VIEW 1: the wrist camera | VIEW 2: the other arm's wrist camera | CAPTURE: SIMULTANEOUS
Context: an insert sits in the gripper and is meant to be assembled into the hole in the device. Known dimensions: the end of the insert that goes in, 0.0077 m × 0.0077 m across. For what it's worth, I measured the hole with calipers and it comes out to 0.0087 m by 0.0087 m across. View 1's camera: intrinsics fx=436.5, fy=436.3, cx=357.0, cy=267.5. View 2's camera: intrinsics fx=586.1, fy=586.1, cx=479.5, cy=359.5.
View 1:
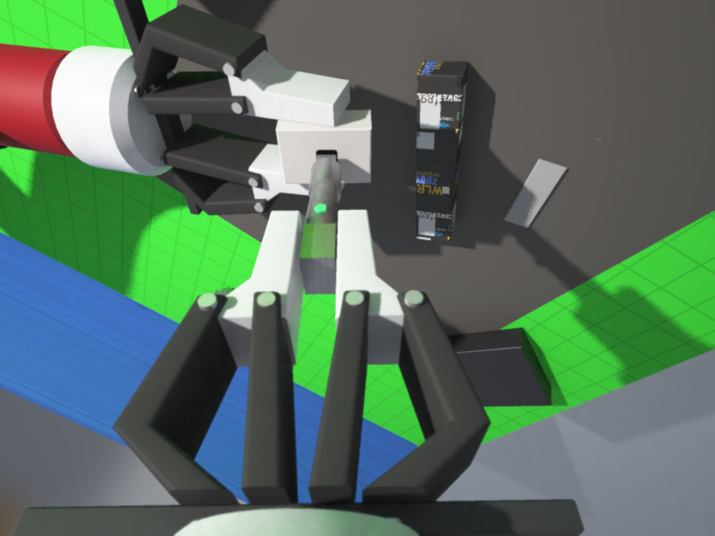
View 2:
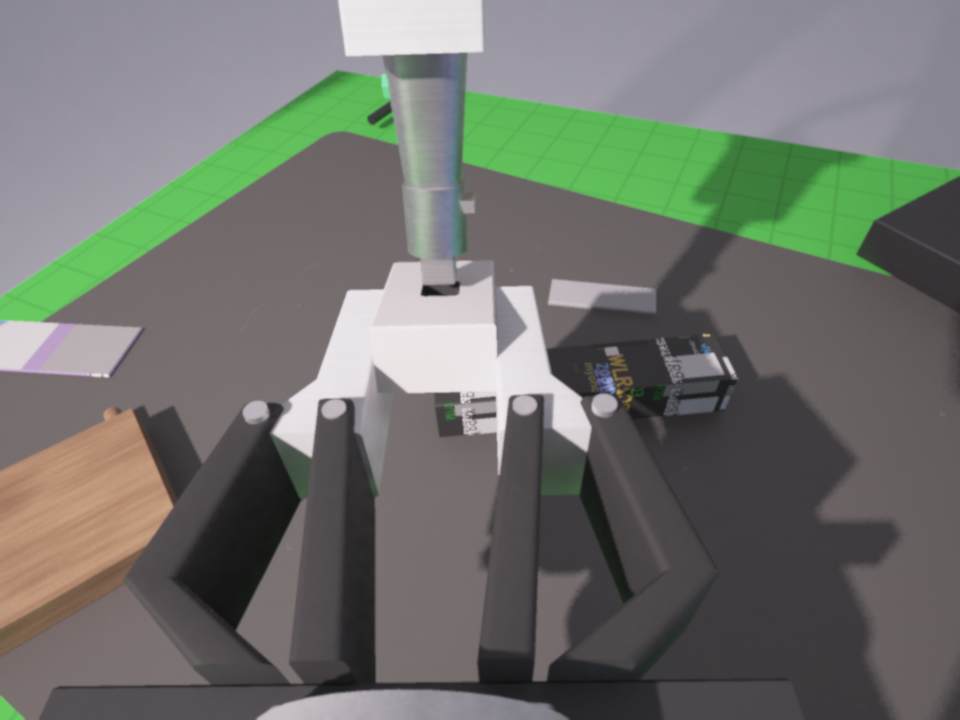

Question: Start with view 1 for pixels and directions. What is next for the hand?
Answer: It's lined up and straight, so push it straight in.
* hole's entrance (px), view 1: [327, 159]
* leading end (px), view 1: [326, 162]
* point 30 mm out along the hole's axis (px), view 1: [324, 203]
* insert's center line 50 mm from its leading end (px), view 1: [321, 244]
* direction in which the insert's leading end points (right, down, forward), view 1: [-0.01, -0.72, 0.69]
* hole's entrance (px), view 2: [440, 288]
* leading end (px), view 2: [440, 278]
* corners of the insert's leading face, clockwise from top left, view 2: [424, 272], [457, 272], [455, 284], [421, 285]
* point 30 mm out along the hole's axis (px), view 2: [431, 155]
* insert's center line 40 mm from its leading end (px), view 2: [427, 89]
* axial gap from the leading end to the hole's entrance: 3 mm
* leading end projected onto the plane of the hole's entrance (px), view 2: [440, 288]
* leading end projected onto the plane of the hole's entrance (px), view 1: [327, 159]
